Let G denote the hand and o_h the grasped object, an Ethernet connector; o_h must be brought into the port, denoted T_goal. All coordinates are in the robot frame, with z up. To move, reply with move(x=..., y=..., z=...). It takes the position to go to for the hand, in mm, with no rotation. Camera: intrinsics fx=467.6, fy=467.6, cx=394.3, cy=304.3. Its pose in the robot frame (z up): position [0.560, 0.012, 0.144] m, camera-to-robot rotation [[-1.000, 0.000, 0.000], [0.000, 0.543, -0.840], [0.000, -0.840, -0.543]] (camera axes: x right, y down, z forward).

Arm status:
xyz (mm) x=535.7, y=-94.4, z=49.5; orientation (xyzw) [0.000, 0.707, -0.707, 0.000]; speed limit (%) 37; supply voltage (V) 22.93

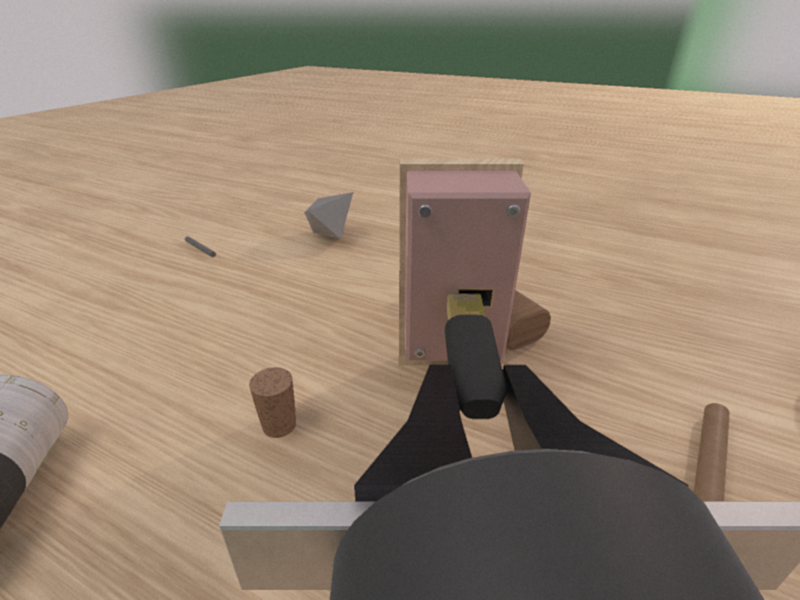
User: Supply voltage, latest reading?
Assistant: 22.93 V
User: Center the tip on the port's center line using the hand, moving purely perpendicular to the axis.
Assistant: move(x=531.2, y=-94.4, z=49.5)
